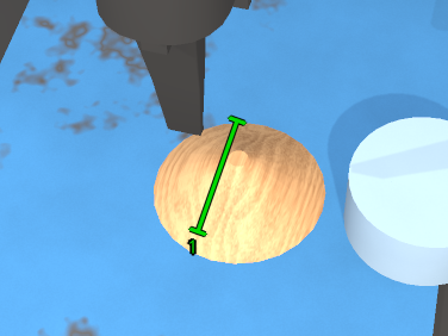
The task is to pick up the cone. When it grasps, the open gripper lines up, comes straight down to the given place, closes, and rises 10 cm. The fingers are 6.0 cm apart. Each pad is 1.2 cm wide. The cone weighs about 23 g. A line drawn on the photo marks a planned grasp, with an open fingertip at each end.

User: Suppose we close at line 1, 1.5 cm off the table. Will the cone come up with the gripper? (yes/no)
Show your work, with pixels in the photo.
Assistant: Open fingertips: (197, 231) and (237, 120)
Way in: clear.
The fingers overlap it by 0.8 cm from their tips.
They meet a corner or a slope.
That's too steep for friction to hold.
Answer: no
